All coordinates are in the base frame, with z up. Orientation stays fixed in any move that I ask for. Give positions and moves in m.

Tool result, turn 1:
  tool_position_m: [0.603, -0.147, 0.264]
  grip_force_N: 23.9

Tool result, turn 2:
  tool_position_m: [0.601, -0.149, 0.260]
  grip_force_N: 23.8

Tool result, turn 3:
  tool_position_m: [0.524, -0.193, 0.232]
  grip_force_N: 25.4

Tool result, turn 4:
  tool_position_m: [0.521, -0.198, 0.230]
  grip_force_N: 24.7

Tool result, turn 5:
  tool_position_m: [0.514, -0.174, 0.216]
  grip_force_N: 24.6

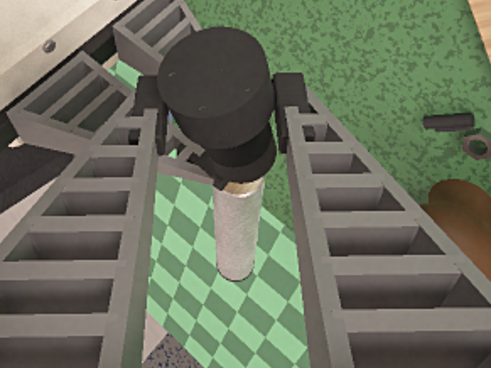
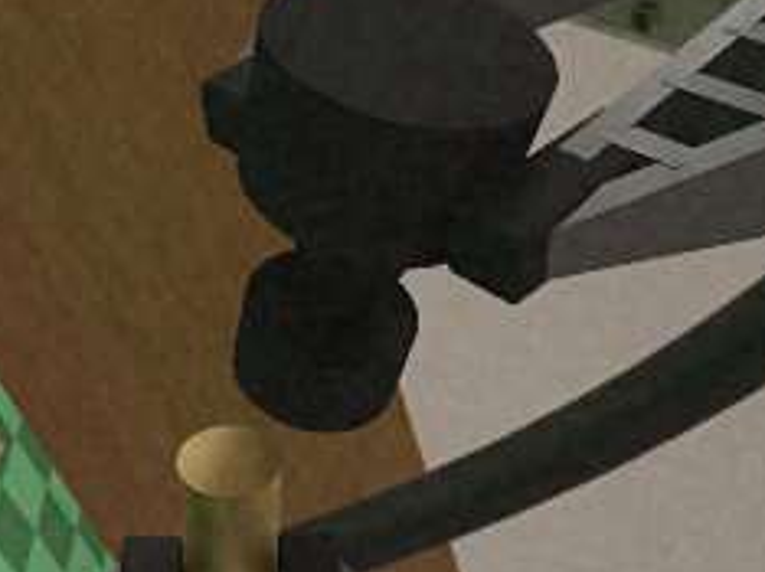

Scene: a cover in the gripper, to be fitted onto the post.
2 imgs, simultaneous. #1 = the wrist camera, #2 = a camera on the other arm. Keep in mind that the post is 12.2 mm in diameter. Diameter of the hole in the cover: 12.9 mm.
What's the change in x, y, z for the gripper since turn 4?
[-0.007, 0.024, -0.014]
